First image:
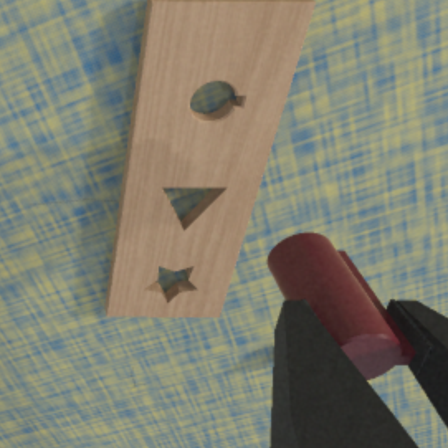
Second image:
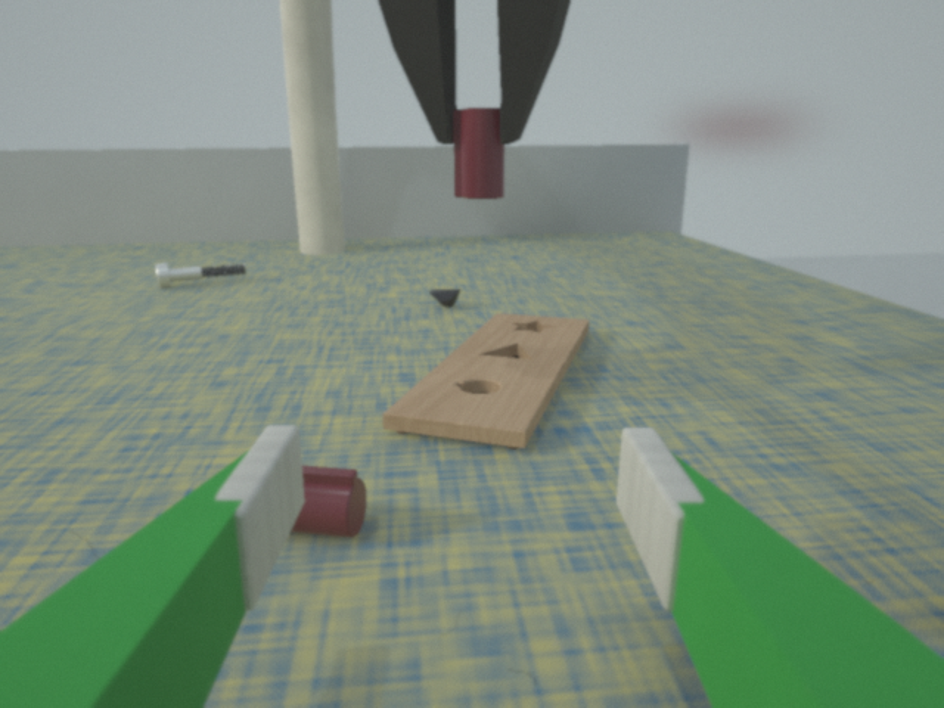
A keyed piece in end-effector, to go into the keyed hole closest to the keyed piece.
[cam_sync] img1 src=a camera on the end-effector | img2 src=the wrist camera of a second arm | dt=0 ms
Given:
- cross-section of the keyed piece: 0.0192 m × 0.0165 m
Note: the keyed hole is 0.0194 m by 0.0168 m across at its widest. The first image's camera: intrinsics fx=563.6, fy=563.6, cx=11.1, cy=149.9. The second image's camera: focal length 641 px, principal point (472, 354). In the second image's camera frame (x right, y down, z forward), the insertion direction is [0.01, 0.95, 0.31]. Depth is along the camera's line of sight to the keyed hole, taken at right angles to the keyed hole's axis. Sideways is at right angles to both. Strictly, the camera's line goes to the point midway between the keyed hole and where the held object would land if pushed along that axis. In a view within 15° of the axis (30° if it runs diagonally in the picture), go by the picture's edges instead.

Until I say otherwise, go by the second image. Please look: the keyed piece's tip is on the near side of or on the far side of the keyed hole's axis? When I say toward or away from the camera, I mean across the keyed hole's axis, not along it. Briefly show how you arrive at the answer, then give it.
The second image: tip at (482, 197), keyed hole at (480, 386)
The first image: tip at (298, 254), keyed hole at (213, 102)
Let g be the gap along the axis, d the offset away from the second image's camera, and s the offset to the right in the second image
s ≈ 1.2 mm
In the second image it looks 72.6 mm out along the axis: 0.93 g + 0.36 d = 72.6
In the first image it looks 45.2 mm out along the axis: 0.56 g + 0.78 d - 0.28 s = 45.2
Solving: g = 76.8 mm, d = 3.2 mm
Final answer: far side

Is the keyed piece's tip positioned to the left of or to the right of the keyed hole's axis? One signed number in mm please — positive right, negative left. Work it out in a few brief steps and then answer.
Tip at (482, 197), keyed hole at (480, 386)
Gap along the axis ≈ 76.4 mm
Pushed straight in, it lands at (483, 383)
Its miss has a component of 2.9 px right
Scale that way ≈ 2.38 px/mm
Offset = 2.9 / 2.38 = 1.2 mm
Final answer: 1.2
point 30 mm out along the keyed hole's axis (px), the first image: (241, 146)
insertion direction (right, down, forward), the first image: [0.00, -0.55, 0.84]
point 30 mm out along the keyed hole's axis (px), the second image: (480, 316)
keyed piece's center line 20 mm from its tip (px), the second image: (483, 143)
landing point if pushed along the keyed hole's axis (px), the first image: (211, 111)
